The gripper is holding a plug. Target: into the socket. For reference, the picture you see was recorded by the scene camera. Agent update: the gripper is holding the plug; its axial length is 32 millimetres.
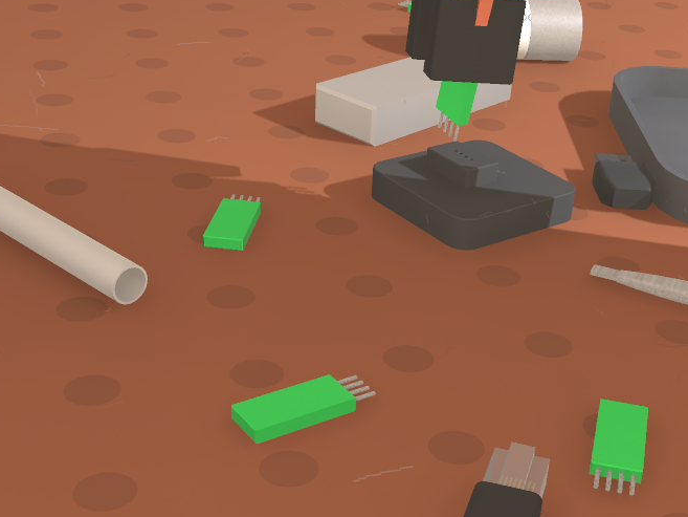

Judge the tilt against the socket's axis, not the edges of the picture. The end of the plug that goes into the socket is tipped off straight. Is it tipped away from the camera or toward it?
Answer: away

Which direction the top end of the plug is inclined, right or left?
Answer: It is inclined to the right.

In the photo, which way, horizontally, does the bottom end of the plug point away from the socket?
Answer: Left

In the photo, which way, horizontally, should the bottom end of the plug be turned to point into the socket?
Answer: Right

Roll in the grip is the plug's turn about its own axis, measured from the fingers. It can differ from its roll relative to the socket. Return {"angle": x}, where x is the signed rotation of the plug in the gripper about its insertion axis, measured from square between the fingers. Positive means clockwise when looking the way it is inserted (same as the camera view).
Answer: {"angle": -23.8}

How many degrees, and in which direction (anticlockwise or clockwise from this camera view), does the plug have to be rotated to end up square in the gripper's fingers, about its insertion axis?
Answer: 23.8°, clockwise

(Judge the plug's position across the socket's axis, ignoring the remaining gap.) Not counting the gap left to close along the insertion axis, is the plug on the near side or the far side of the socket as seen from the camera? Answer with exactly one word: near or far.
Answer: near

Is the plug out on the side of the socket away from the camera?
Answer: No

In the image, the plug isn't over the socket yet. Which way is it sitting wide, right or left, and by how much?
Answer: Left, 5.3 mm
